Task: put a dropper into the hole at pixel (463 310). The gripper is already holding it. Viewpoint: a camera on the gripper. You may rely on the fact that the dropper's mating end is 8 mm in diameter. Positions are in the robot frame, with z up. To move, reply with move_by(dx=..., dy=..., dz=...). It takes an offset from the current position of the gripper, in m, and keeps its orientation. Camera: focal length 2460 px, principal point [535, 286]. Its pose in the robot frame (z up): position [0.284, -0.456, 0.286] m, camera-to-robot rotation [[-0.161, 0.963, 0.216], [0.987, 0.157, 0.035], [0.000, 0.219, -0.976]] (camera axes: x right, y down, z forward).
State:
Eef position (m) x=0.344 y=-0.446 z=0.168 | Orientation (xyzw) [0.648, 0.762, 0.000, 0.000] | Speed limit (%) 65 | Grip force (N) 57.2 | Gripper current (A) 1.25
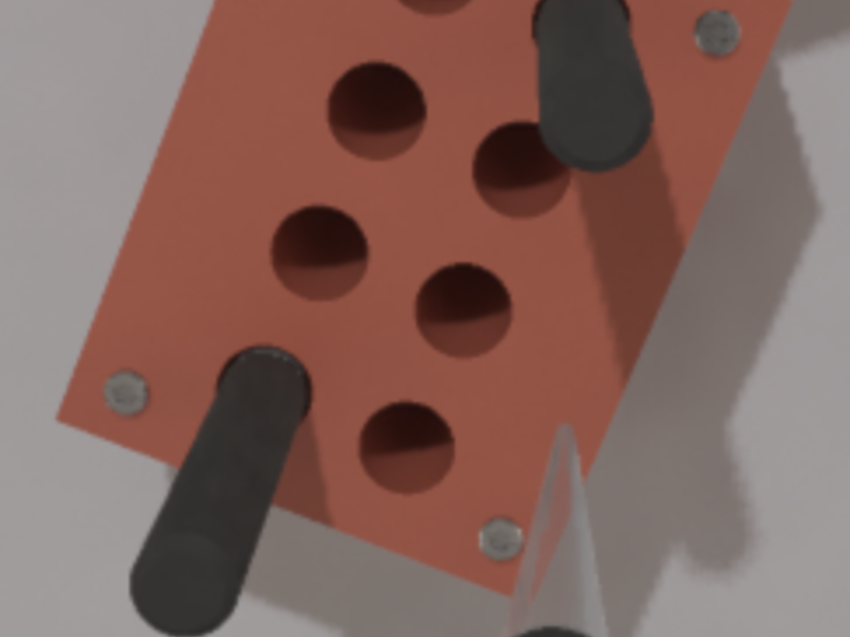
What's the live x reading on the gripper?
0.344 m
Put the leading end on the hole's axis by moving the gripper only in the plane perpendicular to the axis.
move_by(dx=-0.004, dy=-0.010, dz=0.000)
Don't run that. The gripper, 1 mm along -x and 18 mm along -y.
move_by(dx=-0.001, dy=-0.018, dz=0.000)
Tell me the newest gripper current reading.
1.25 A
